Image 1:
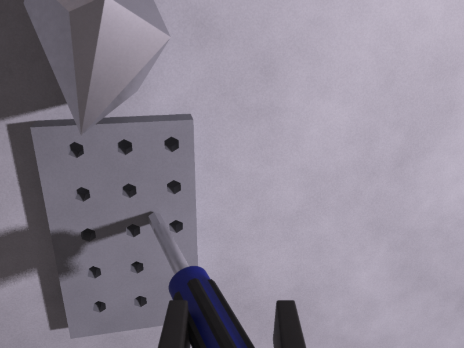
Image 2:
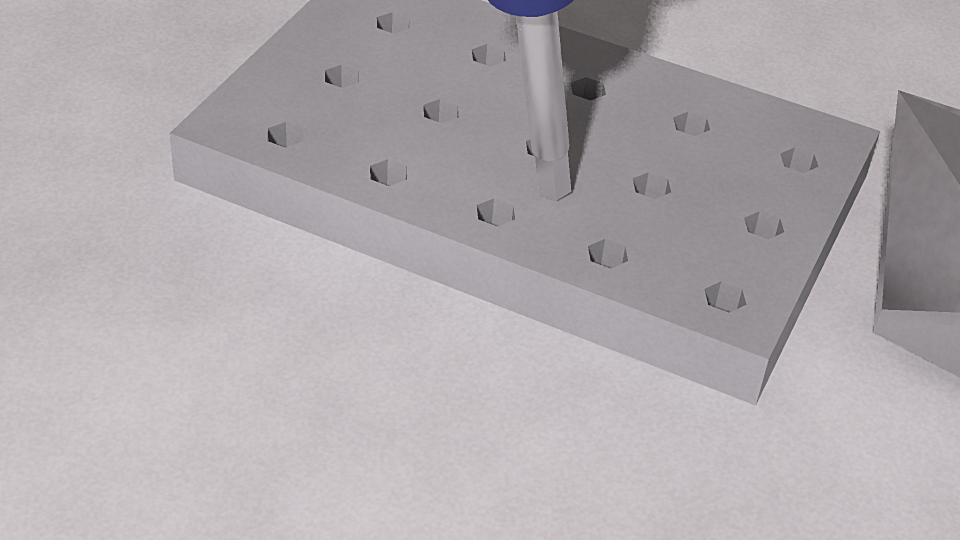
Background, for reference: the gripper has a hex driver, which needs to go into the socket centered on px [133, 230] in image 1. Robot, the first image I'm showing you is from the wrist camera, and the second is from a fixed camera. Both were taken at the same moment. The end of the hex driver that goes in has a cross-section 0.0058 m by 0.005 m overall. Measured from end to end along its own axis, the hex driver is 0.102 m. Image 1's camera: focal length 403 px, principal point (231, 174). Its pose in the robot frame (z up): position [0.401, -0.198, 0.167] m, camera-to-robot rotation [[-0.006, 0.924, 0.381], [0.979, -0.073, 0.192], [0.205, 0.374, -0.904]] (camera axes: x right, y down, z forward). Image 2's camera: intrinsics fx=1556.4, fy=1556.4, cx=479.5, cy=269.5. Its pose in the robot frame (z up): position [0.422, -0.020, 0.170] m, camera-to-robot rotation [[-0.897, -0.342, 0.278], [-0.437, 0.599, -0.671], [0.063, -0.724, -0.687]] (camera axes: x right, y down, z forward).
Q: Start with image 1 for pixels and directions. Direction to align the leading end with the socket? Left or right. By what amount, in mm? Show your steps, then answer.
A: Leading end at (154, 217), socket at (133, 230)
Gap along the axis ≈ 0.7 mm
Pushed straight in, it lands at (154, 216)
Its miss has a component of 21.1 px right
Scale that way ≈ 2.38 px/mm
Offset = 21.1 / 2.38 = 8.9 mm
=> left, 8.9 mm
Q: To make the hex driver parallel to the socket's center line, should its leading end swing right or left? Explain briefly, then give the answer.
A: Leading end at (154, 217)
50 mm back along its center line: (194, 293)
If it were straight, that would be at (158, 291)
The difference has a component of 35.9 px right
At about 3.13 px/mm, that's 35.9 / 3.13 = 11.5 mm
Its back end leans asin(11.5 / 50) = 13° that way, so its leading end points left
=> right
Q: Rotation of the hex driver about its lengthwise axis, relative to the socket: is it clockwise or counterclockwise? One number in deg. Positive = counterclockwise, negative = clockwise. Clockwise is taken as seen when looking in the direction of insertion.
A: 0
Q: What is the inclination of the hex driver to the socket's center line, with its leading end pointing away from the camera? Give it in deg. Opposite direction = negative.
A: -4
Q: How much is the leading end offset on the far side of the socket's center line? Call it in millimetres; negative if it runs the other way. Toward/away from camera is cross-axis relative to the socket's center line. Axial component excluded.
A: -6.5
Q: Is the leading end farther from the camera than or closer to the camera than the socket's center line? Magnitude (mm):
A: closer, 6.5 mm
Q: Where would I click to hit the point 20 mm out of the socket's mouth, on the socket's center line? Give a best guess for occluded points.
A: (132, 256)
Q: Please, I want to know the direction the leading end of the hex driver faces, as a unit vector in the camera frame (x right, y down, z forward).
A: [-0.42, -0.42, 0.81]
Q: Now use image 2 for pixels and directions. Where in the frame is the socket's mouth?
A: (544, 147)
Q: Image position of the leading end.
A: (554, 187)
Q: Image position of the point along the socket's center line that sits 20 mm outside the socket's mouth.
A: (556, 47)
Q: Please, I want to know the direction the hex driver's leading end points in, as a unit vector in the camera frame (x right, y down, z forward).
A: [0.10, 0.59, 0.80]
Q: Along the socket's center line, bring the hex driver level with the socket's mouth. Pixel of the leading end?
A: (554, 191)
